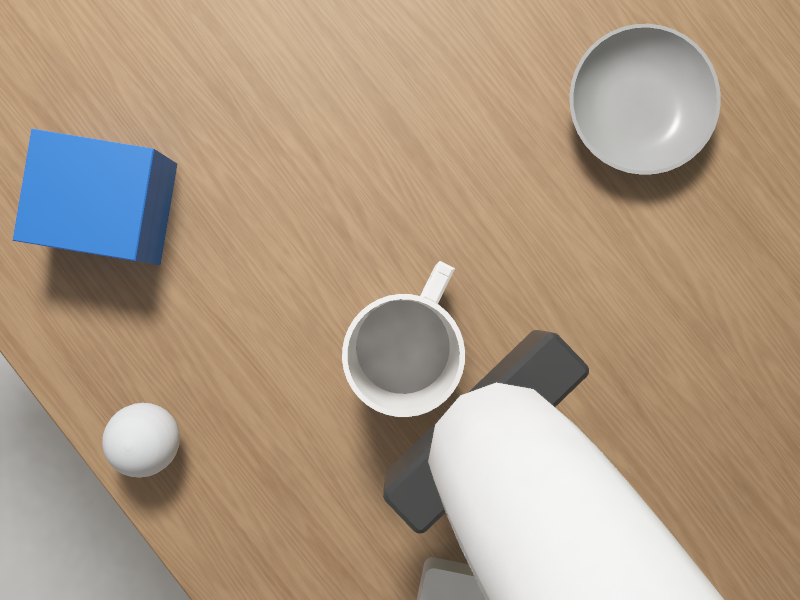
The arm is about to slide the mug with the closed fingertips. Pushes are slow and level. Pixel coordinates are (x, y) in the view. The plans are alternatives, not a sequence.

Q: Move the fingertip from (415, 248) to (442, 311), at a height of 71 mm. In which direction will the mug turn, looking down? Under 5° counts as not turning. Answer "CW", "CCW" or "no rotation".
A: CW

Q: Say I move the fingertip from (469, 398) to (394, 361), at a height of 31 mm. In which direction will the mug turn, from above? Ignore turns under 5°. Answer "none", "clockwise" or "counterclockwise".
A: clockwise

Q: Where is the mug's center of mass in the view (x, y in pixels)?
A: (406, 342)
